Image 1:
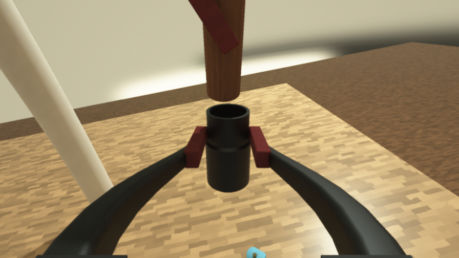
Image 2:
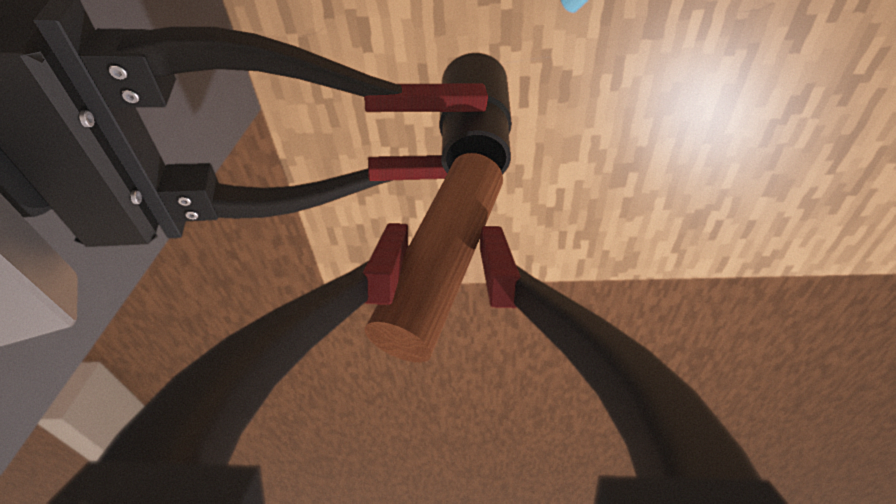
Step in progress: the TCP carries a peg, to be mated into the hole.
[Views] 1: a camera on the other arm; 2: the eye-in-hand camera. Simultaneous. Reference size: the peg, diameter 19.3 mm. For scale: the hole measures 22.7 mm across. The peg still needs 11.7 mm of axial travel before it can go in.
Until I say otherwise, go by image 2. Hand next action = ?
Swing the peg's tail end 18° right, pivoting on its leading end. Shift the peg 2.6 mm to the far side. Then guide it straight in.
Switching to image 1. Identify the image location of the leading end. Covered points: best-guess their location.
(223, 91)
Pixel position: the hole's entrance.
(228, 110)
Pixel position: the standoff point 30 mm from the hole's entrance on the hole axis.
(227, 59)
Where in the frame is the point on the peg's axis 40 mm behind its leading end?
(223, 19)
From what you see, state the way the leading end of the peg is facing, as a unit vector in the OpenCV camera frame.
[-0.02, 0.71, 0.70]
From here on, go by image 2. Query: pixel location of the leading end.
(477, 175)
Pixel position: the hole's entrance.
(476, 159)
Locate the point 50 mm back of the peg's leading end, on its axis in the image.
(425, 284)
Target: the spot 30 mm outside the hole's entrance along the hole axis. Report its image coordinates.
(477, 218)
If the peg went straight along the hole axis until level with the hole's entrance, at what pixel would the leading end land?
(476, 153)
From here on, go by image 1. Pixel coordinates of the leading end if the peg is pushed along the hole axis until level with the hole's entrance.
(223, 110)
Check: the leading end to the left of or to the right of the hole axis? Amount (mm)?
Left, 2.6 mm
